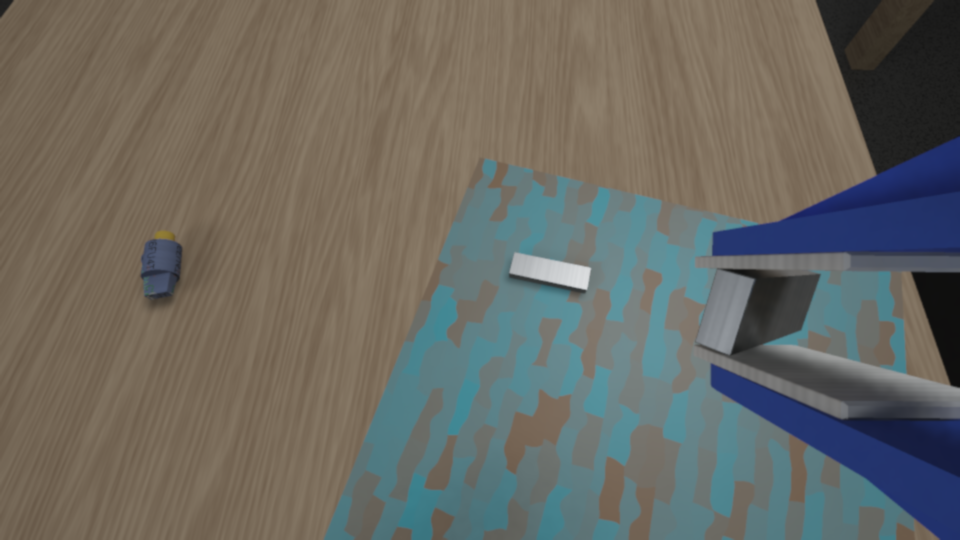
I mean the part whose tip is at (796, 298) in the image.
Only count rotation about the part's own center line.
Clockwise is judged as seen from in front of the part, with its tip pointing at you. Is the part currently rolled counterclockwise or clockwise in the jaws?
Counterclockwise
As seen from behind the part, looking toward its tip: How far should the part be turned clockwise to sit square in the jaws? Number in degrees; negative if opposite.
-15
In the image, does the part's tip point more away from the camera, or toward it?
Away
